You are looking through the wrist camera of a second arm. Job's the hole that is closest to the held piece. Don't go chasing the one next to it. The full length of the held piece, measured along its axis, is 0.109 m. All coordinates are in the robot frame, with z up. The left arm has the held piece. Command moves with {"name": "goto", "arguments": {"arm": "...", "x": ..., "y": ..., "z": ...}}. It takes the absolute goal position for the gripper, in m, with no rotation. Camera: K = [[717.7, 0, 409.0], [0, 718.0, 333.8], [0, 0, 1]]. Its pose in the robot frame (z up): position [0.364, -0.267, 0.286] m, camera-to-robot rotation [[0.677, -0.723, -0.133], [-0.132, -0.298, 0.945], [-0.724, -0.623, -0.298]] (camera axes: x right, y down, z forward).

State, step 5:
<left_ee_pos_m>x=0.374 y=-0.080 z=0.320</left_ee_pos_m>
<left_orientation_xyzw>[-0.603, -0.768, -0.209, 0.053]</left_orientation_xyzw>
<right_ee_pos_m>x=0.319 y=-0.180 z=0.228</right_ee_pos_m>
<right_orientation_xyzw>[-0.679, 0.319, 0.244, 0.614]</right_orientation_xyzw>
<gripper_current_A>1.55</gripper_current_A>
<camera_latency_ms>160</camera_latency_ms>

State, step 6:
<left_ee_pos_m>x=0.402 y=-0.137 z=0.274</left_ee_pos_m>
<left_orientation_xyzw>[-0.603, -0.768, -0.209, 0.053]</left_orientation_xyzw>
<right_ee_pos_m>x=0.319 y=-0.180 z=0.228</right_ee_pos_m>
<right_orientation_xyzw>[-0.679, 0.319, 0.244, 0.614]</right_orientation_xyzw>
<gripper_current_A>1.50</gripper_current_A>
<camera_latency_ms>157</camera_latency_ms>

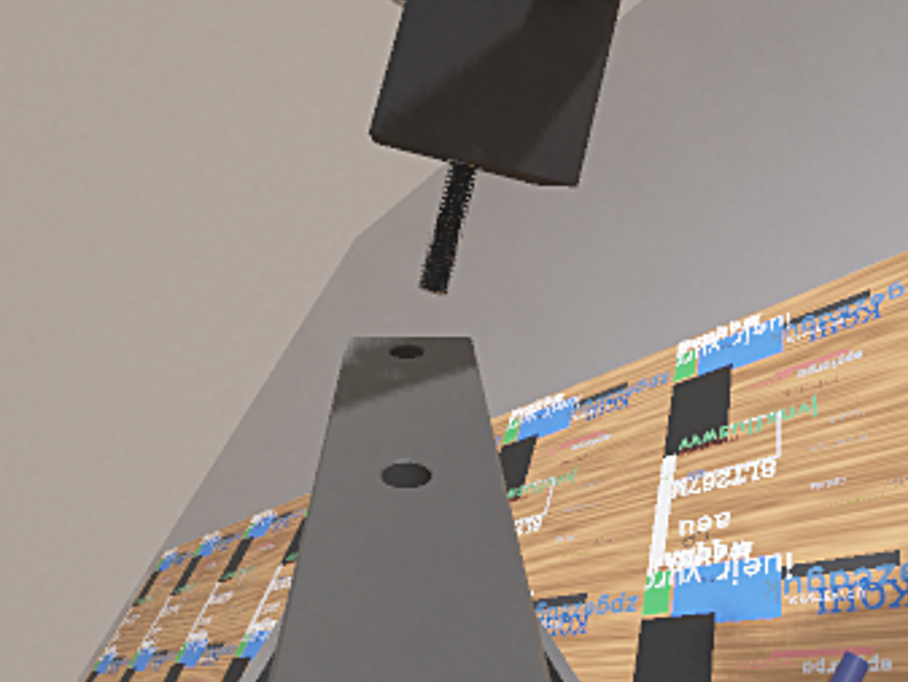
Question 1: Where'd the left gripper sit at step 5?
x=0.374 y=-0.080 z=0.320
